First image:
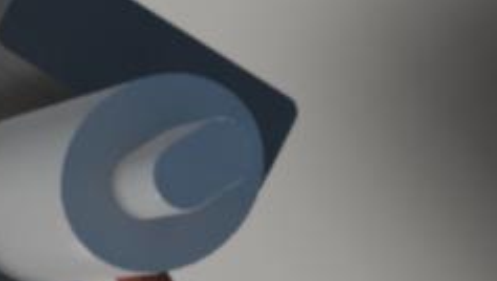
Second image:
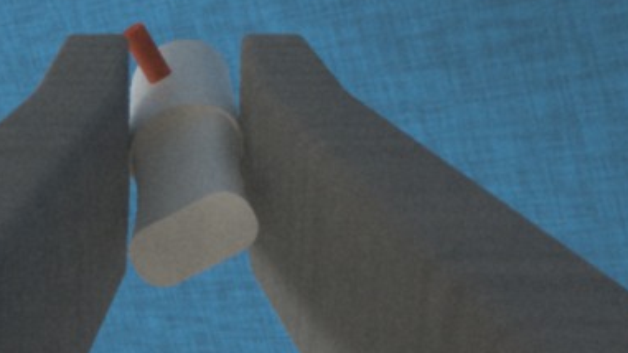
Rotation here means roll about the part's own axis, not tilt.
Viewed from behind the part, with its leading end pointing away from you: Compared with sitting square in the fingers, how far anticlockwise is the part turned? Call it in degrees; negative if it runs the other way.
30

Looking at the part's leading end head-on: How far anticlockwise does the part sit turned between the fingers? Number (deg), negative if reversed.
-30

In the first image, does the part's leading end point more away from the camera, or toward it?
toward

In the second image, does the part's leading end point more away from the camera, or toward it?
away

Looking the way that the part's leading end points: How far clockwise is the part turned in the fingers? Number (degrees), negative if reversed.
-30

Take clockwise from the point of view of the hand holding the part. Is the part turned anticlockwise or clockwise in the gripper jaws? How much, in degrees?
anticlockwise, 30°
